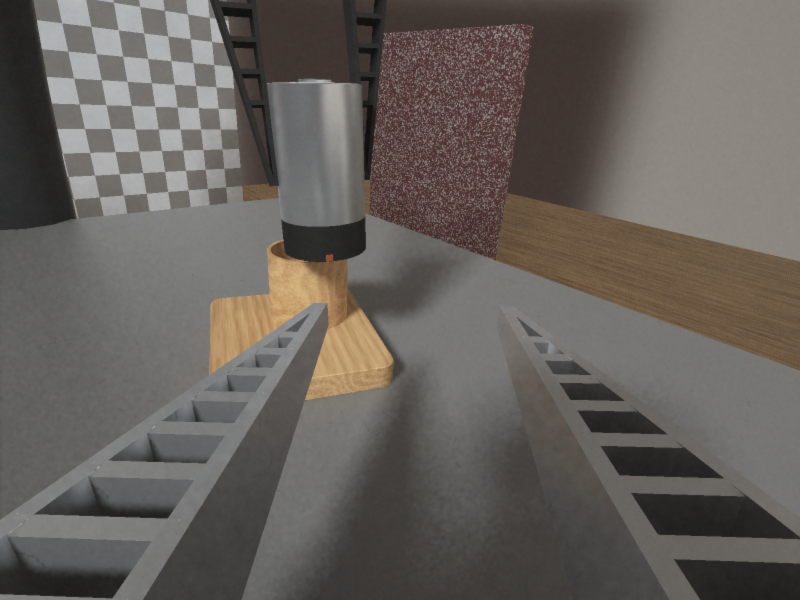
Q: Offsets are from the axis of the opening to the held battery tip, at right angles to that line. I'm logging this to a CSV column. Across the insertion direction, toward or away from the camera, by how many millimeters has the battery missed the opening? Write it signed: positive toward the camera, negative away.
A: 28.7

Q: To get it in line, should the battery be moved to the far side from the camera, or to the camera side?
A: To the far side from the camera, 28.7 mm.

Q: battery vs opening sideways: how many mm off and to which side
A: 7.7 mm, right

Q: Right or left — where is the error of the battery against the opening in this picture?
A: Right

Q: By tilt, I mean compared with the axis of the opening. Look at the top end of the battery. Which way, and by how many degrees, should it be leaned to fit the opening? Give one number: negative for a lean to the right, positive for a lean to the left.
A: -3°

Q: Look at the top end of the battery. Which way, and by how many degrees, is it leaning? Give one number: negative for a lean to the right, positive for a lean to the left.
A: +3°
